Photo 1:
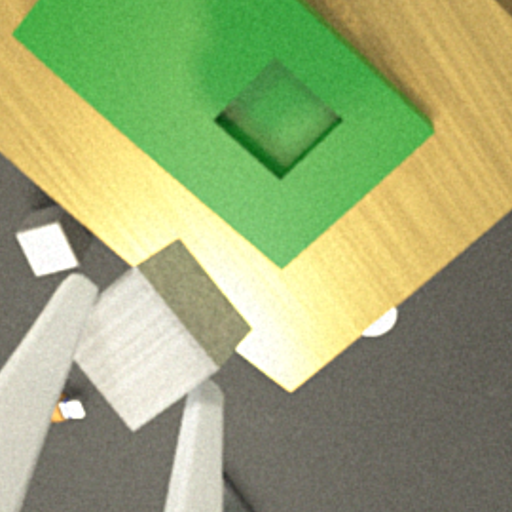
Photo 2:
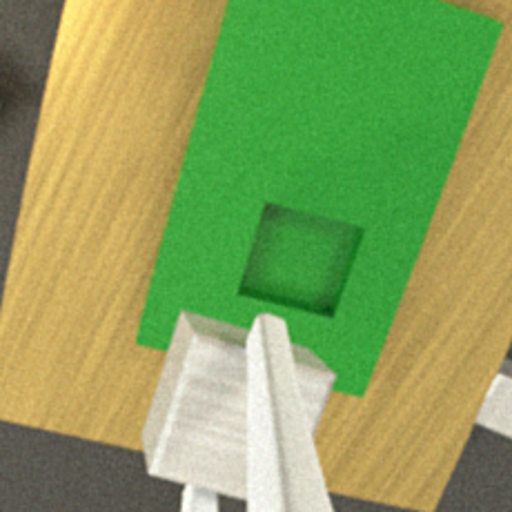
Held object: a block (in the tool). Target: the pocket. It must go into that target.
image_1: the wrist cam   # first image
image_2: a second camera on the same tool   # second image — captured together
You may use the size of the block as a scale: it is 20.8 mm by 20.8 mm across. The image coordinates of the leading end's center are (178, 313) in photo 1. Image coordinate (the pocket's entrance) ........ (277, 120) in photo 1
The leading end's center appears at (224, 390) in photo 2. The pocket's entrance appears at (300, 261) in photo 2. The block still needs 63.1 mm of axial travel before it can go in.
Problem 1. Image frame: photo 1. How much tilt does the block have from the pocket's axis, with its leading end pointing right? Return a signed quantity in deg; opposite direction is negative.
14
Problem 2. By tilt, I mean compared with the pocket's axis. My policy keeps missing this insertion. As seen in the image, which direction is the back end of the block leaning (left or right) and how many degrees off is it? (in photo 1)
Left, 14 degrees
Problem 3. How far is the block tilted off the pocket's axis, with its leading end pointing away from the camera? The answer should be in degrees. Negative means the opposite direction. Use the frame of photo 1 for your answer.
10
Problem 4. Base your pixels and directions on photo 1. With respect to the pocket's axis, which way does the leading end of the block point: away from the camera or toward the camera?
away
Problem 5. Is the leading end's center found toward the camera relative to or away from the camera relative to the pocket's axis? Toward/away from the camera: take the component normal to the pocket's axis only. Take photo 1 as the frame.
away
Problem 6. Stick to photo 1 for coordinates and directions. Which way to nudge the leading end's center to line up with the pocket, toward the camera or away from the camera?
toward
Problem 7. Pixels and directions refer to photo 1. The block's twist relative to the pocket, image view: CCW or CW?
CW
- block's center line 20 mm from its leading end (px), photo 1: (131, 353)
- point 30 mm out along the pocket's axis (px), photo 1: (263, 172)
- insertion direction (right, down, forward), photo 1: [0.06, -0.38, 0.92]
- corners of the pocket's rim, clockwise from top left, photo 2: (265, 201), (365, 228), (333, 318), (236, 294)
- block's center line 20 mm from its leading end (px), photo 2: (243, 426)
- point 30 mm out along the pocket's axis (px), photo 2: (313, 323)
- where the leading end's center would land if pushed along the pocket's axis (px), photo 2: (219, 242)
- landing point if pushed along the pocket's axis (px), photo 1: (228, 170)
